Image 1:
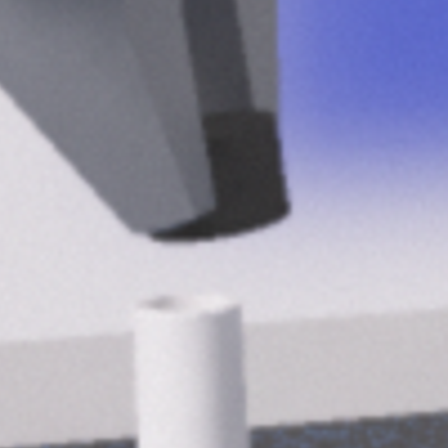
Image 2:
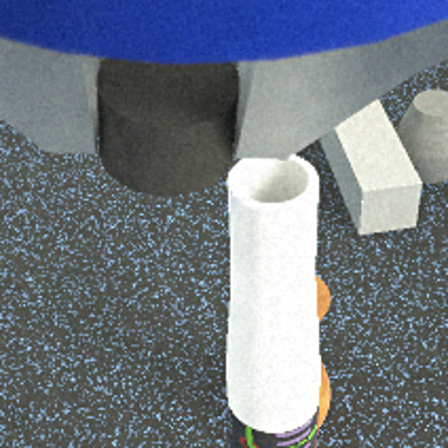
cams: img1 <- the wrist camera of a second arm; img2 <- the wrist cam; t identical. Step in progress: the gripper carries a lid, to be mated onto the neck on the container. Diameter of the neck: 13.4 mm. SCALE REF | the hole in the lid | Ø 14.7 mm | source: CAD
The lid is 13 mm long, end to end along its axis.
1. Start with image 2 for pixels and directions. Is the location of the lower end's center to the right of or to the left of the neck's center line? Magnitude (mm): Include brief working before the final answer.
Lower end at (166, 149), neck at (272, 179)
Gap along the axis ≈ 7.4 mm
Pushed straight on, it lands at (170, 188)
Its miss has a component of 102.9 px left
Scale that way ≈ 6.75 px/mm
Offset = 102.9 / 6.75 = 15.2 mm
Answer: left, 15.2 mm
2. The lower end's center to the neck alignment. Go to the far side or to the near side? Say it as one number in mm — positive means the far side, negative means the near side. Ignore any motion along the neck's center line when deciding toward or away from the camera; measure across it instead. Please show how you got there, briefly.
Image 2: lower end at (166, 149), neck at (272, 179)
Image 1: lower end at (218, 224), neck at (186, 303)
Let g be the gap along the axis, d the offset away from image 2's camera, and s the offset to the right in image 2
s ≈ -15.2 mm
In image 2 it looks 4.3 mm out along the axis: 0.76 g + 0.65 d + 0.05 s = 4.3
In image 1 it looks 4.6 mm across the axis (right is positive): 0.93 d - 0.36 s = 4.6
Solving: g = 7.5 mm, d = -0.9 mm
Answer: +0.9
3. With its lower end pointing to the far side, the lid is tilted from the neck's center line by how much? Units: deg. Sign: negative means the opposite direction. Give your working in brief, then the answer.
If it were straight, the lid would be seen about 52° from end-on
It's seen about 47° from end-on
Its top leans 52 - 47 = 5° to the near side, so its lower end points to the far side
Answer: +5
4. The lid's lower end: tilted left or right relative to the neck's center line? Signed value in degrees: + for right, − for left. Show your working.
Lower end at (166, 149)
10 mm back along its center line: (167, 95)
If it were straight, that would be at (160, 92)
The difference has a component of 7.7 px right
At about 7.38 px/mm, that's 7.7 / 7.38 = 1.0 mm
Its top leans asin(1.0 / 10) = 6° that way, so its lower end points left
Answer: -6
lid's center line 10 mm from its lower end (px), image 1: (205, 148)
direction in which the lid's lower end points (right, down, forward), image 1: [0.16, 0.97, 0.16]
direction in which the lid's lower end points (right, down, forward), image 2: [-0.03, 0.67, 0.74]
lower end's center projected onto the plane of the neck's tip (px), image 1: (221, 280)
